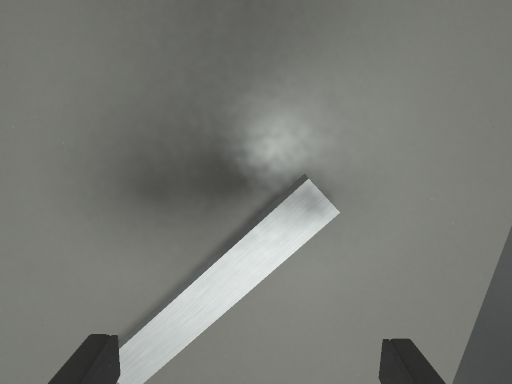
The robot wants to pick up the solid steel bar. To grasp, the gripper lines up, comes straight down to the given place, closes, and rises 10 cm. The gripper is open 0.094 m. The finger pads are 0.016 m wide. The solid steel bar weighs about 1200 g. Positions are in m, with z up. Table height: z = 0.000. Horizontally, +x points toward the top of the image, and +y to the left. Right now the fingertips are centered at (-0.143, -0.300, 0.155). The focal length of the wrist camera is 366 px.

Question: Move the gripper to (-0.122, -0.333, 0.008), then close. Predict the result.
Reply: It swings in the fingers, since they grip too far from its center of mass.

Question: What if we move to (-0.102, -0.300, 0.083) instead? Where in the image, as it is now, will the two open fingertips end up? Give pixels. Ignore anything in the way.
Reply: (162, 198) and (340, 201)

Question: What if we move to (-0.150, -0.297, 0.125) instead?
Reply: (138, 323) and (349, 326)

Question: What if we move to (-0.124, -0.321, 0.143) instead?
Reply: (182, 288) and (427, 292)
